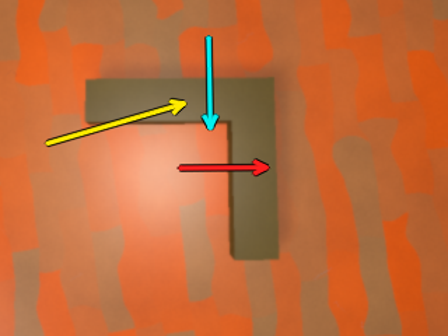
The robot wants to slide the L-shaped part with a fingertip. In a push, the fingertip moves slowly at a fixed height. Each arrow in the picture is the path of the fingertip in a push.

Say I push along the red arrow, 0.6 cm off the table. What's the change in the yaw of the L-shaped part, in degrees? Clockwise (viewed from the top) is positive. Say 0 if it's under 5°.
-16
